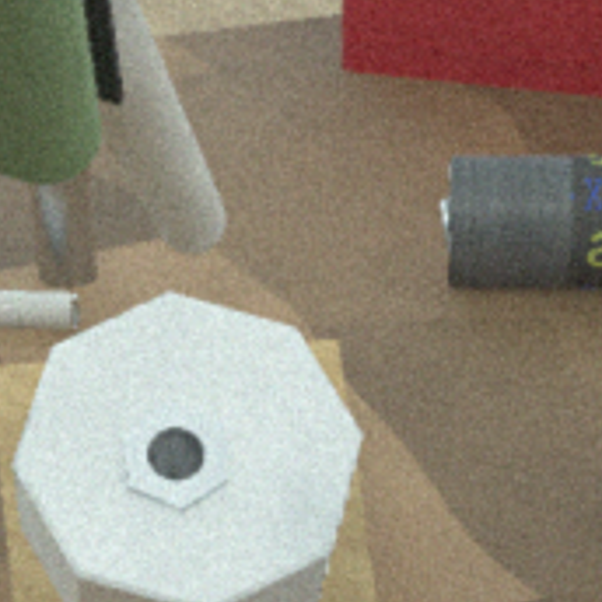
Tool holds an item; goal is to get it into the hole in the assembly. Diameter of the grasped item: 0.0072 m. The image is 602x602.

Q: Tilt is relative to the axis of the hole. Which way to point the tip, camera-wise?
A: Toward the camera.

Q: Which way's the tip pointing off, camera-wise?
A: Away from the camera.

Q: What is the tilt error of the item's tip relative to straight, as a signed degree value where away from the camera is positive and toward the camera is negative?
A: +20°

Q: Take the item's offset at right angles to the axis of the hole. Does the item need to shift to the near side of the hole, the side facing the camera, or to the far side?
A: far

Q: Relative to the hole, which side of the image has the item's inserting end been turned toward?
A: Right
